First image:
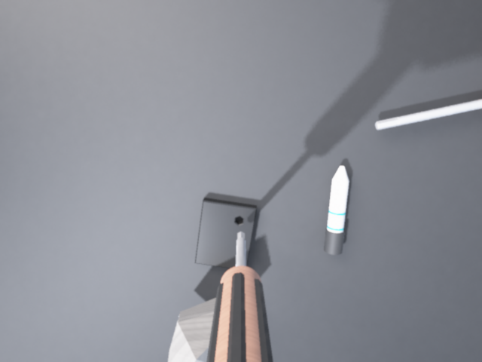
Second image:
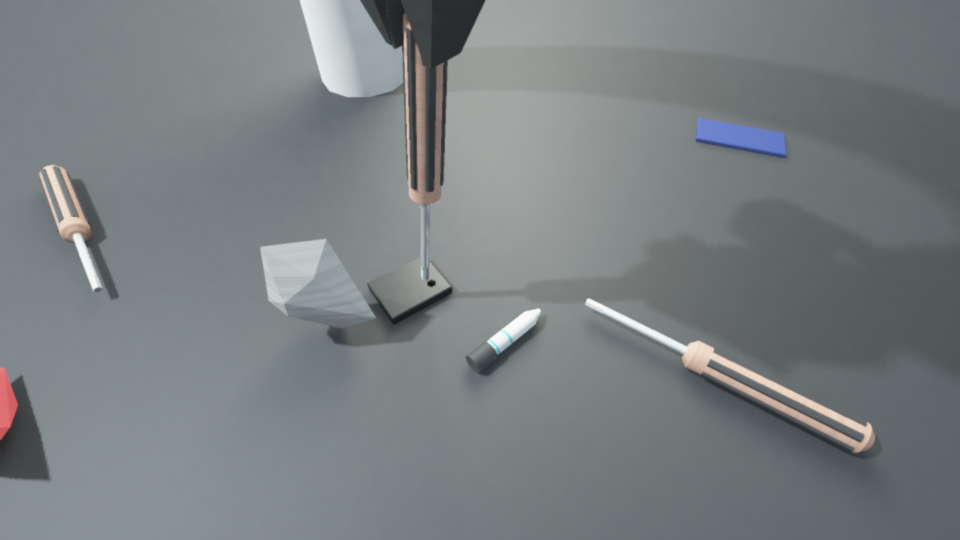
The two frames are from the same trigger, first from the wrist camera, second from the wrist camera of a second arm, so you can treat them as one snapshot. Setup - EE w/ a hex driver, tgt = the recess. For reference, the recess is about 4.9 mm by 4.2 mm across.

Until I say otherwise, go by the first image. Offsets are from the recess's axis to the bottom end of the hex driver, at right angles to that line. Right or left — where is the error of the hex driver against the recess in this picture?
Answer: Right
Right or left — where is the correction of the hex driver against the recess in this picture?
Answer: Left
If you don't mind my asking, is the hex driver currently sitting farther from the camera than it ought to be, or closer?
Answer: farther
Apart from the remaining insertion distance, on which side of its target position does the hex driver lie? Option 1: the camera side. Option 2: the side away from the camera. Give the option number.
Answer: 2
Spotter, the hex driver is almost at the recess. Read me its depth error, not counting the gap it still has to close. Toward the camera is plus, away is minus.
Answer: -4.1 mm
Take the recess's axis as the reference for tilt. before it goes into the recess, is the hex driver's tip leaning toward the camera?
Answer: no
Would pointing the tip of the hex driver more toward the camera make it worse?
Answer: No
